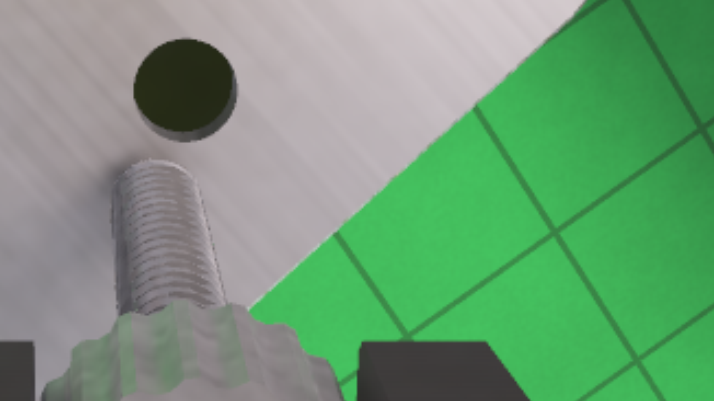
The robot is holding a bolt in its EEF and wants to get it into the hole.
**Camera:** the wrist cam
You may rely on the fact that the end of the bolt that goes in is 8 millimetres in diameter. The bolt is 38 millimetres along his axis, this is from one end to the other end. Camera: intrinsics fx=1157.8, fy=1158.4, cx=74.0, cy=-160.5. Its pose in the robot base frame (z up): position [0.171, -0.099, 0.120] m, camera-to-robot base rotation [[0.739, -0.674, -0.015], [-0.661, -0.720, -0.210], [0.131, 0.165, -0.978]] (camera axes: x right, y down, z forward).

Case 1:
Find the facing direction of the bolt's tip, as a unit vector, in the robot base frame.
[0.09, -0.09, -0.99]
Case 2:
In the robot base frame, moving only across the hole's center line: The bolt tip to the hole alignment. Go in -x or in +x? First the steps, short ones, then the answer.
Move right ≈ 5.2 mm, along [0.91, -0.42, 0.08]
Move away from the camera ≈ -7.8 mm, along [-0.42, -0.89, 0.16]
x: 5.2 × 0.91 + -7.8 × -0.42 = 8.0 mm
Answer: +x
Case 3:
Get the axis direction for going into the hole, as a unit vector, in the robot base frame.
[0.00, -0.18, -0.98]
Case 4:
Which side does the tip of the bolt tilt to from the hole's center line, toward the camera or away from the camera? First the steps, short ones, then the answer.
Tip at (156, 200)
20 mm back along its center line: (176, 337)
If it were straight, that would be at (179, 301)
The difference has a component of 35.2 px away from the camera
At about 14.47 px/mm, that's 35.2 / 14.47 = 2.4 mm
Its back end leans asin(2.4 / 20) = 7° that way, so its tip points toward the camera
Answer: Toward
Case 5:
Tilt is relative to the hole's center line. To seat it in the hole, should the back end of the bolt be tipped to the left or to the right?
right
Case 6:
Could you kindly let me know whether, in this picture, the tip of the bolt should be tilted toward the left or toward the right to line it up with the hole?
The tip should be tilted toward the left.
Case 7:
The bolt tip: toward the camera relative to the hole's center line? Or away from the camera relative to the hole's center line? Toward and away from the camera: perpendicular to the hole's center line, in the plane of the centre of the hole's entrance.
Away
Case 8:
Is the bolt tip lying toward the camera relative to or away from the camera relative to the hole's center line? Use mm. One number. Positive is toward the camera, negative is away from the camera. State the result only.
-7.8
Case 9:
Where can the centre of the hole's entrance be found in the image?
(185, 90)
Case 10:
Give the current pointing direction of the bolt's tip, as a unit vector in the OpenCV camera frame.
[0.00, -0.16, 0.99]
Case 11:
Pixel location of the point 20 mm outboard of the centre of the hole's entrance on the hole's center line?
(215, 162)
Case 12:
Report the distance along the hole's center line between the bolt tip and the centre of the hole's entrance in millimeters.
1.7 mm
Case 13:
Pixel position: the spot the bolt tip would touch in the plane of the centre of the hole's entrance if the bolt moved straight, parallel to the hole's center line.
(154, 193)
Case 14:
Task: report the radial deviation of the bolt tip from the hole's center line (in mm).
9.4 mm
